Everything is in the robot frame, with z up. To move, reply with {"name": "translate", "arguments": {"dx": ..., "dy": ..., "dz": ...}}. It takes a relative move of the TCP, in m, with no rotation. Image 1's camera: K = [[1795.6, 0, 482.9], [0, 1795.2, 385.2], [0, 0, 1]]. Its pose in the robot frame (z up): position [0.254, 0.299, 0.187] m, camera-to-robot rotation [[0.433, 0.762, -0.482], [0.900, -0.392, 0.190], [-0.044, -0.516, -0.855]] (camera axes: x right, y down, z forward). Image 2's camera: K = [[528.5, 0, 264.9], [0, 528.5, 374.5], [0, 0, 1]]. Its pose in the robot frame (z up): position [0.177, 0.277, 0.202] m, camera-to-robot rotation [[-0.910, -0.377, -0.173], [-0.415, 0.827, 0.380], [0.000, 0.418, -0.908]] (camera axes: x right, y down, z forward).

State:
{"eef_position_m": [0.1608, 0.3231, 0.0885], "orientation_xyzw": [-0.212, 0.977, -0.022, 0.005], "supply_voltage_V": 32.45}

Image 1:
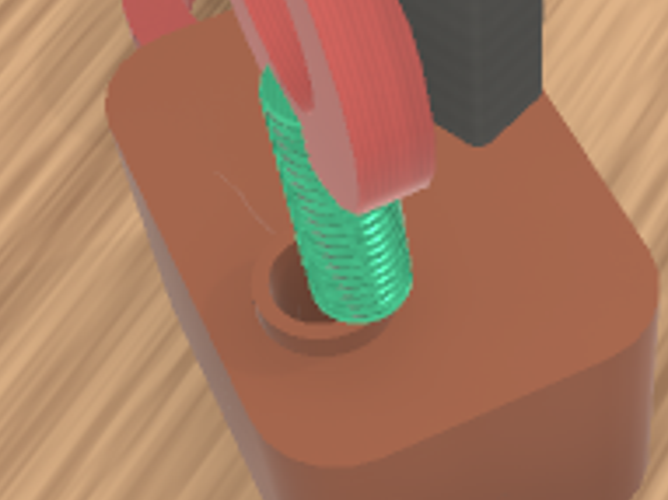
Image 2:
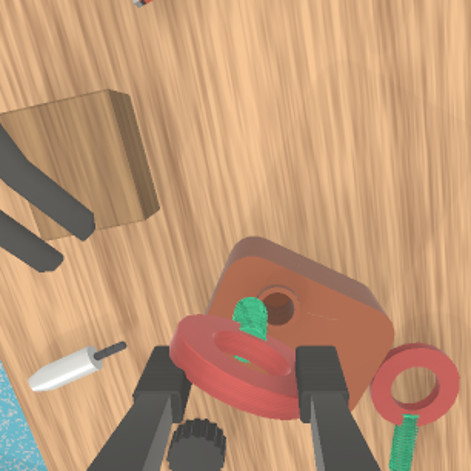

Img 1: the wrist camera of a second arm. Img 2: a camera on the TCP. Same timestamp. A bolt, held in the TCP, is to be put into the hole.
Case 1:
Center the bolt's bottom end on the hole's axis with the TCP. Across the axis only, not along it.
{"name": "translate", "arguments": {"dx": -0.0085, "dy": -0.0016, "dz": 0.0000}}
